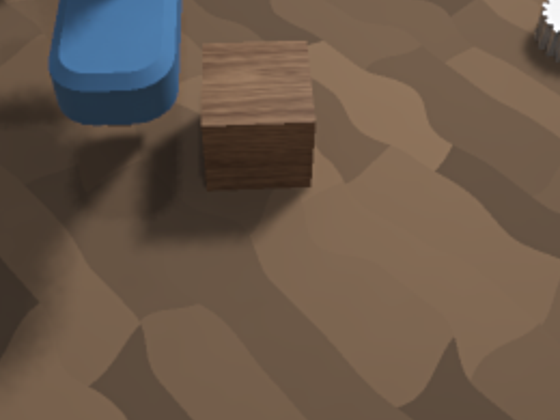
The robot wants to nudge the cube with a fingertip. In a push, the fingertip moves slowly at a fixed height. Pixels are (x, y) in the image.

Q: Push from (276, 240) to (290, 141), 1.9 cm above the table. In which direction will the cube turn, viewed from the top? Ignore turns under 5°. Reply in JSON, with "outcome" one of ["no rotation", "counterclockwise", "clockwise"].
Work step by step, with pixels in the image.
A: In the image, it goes mostly up.
The center of mass is at (257, 115). Projected to the push's height, it's at (257, 125).
The push's line passes right of the center of mass.
Pushing up, right of the center of mass, turns it counterclockwise.
Answer: {"outcome": "counterclockwise"}
